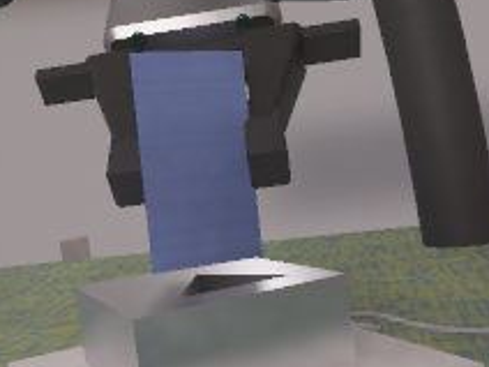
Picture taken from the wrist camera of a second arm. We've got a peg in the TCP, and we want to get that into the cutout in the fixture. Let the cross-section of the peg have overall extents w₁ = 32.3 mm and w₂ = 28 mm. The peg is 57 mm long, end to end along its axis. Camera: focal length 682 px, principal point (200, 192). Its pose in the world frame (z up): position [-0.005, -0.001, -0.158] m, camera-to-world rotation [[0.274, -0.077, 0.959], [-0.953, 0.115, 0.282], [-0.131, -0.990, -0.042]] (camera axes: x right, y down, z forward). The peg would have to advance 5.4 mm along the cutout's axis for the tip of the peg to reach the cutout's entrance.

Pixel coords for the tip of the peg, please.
(195, 262)
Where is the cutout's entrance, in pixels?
(222, 281)
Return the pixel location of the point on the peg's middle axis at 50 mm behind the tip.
(177, 83)
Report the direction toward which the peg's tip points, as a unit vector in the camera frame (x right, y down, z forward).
[0.10, 0.99, 0.02]
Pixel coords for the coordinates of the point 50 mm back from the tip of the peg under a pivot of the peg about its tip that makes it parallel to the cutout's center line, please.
(172, 83)
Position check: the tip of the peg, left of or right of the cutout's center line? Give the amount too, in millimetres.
Left, 6.6 mm
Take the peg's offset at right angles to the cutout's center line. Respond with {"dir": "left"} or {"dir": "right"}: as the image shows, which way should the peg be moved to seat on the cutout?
{"dir": "right"}
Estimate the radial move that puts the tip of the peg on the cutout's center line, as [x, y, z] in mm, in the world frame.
[-2.9, -7.7, 0.0]
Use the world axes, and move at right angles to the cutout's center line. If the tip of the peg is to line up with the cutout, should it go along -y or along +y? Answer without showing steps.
-y
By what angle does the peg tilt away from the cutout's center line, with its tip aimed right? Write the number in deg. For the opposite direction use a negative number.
-2
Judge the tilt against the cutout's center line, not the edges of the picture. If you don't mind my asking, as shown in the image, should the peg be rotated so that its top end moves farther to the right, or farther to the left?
Its top end should move 2° farther to the left.
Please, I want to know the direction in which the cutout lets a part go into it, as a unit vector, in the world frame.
[0.00, 0.00, -1.00]
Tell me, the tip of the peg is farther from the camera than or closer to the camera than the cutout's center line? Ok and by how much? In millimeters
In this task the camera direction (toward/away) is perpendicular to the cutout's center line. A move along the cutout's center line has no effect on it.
Hard to tell from this view: somewhere between 1.0 mm closer and 14.0 mm farther. I'd look again from closer, or from another side.
